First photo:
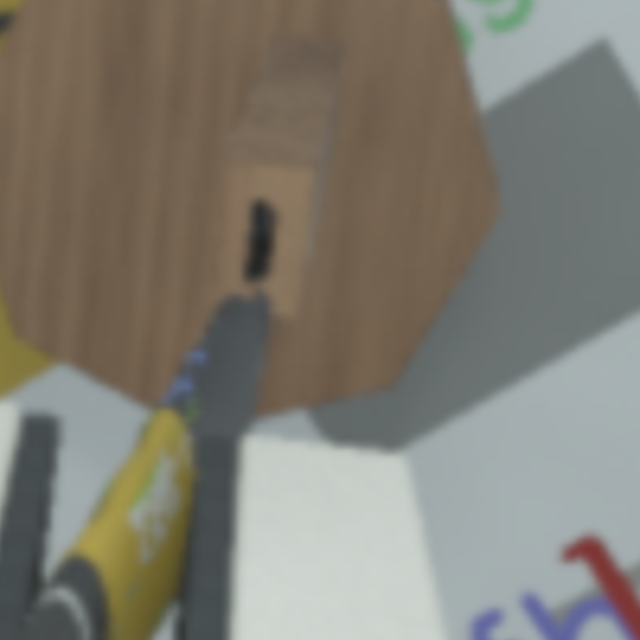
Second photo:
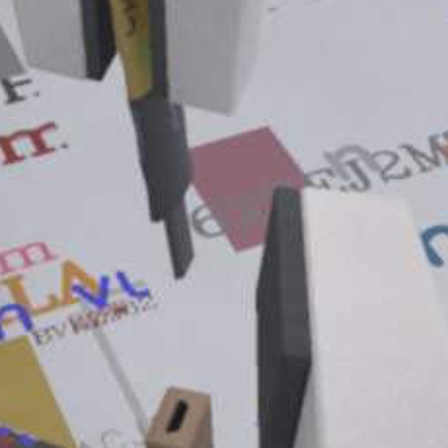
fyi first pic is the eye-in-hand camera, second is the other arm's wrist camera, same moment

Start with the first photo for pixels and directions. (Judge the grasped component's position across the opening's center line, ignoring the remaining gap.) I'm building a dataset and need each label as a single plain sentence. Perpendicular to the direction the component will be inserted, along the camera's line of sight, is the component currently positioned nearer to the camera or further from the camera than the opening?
It is positioned nearer to the camera.
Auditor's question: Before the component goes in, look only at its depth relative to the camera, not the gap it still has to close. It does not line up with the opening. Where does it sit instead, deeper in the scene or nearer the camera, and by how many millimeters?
Nearer the camera, 2.7 mm
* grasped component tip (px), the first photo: (260, 331)
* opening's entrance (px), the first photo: (260, 242)
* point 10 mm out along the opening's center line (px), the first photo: (249, 282)
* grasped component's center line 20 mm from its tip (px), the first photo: (199, 443)
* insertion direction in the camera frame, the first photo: [0.08, -0.33, 0.94]
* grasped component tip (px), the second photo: (185, 267)
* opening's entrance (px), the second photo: (177, 416)
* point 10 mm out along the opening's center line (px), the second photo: (174, 368)
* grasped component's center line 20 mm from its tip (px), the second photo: (164, 149)
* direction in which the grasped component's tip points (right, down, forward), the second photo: [0.12, 0.79, 0.60]
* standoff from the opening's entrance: 27.8 mm
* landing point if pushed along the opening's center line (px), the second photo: (195, 406)
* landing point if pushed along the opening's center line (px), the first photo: (289, 214)
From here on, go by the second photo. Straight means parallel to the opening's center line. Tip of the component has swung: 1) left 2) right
2
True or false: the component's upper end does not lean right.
true
